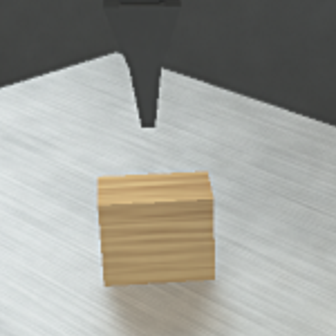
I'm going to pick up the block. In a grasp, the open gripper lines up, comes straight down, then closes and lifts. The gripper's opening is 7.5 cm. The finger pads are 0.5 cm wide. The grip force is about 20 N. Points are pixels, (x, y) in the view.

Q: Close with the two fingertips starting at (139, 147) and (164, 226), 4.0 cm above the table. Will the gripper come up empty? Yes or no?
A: Yes
